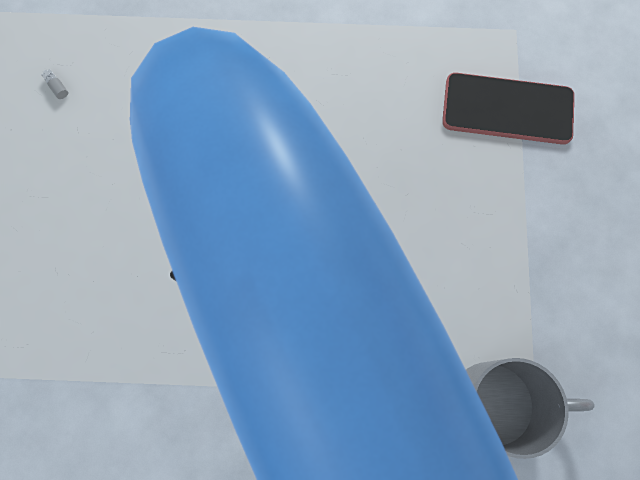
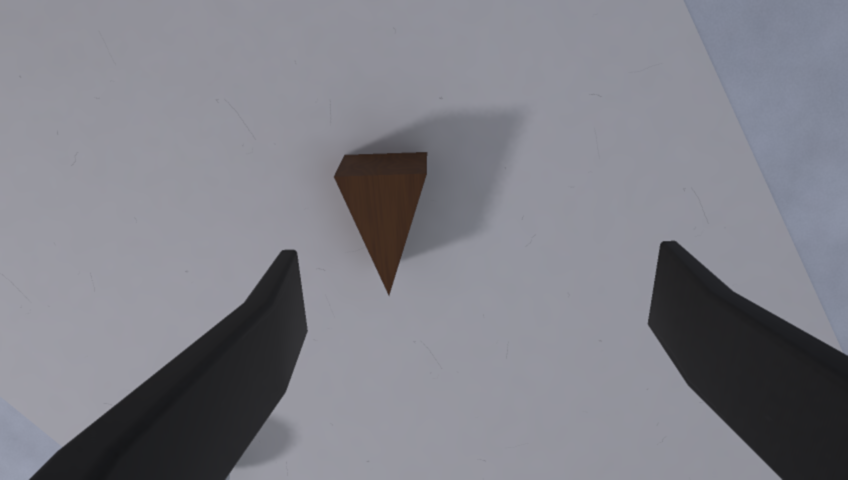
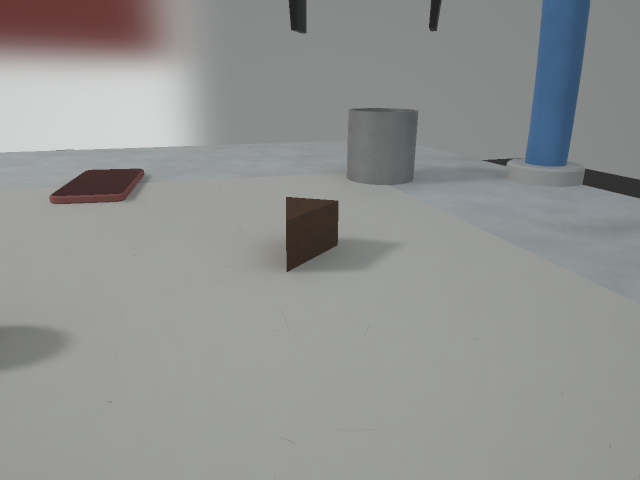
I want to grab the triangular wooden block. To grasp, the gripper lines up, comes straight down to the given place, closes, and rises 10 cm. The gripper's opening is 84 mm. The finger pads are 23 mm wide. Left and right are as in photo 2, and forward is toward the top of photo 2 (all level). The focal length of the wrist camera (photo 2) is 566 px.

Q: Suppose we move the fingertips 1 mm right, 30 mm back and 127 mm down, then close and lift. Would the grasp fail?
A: Yes

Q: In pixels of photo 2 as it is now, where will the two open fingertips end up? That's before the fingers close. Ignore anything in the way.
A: [365, 213] and [545, 209]
